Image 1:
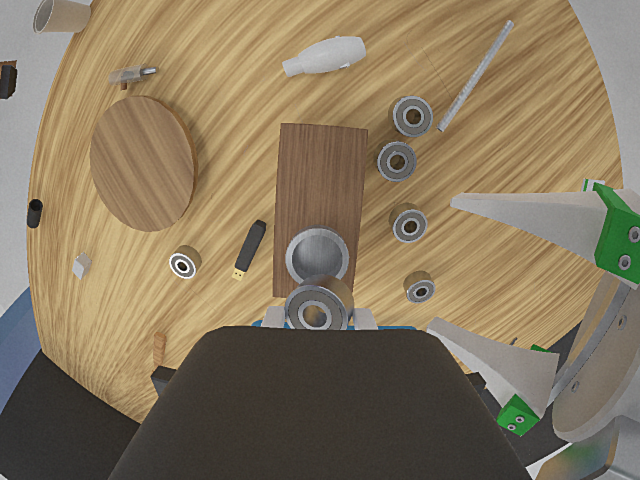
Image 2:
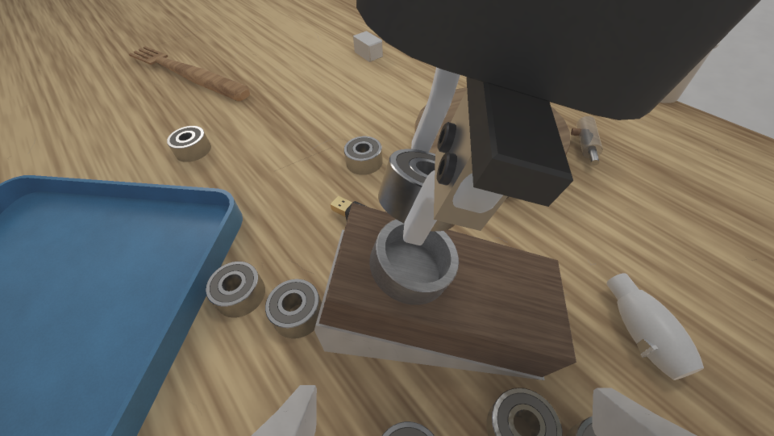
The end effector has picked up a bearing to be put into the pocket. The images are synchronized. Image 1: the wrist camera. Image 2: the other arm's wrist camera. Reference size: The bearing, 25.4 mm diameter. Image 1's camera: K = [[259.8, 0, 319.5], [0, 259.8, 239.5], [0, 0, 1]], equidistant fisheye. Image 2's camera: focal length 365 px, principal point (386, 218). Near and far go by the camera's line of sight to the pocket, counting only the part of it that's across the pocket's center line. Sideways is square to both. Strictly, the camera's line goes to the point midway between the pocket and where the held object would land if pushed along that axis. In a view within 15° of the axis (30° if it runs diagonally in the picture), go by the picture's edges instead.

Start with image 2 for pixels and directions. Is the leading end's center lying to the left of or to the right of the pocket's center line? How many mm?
left, 7.8 mm
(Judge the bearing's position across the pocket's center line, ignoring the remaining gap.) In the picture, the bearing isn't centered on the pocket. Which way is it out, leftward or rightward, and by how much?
Leftward, 7.8 mm
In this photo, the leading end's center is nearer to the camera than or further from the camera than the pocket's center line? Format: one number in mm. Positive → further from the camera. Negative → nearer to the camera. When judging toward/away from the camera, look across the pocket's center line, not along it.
-6.6
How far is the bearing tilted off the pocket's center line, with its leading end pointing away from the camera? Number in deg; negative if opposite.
-17
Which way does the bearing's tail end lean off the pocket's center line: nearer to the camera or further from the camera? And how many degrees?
further, 17°
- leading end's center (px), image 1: (324, 302)
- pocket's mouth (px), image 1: (317, 260)
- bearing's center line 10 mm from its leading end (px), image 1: (316, 313)
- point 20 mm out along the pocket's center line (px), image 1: (316, 273)
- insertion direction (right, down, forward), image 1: [0.00, -0.22, 0.98]
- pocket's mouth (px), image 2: (418, 251)
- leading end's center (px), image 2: (418, 205)
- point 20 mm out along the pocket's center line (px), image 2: (437, 220)
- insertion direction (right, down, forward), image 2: [-0.25, 0.59, 0.77]
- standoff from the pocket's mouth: 28.8 mm
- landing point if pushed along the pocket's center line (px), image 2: (393, 253)
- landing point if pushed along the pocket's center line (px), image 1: (323, 277)
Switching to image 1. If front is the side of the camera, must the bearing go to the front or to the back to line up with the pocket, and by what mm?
To the front, 9.8 mm.
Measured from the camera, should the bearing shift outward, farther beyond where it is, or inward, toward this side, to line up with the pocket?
Inward
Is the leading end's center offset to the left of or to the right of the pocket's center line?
right
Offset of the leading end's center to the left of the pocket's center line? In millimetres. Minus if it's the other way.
-3.0
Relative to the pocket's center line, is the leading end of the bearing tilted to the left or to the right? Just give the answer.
right
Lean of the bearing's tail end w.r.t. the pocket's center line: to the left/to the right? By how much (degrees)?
left, 18°
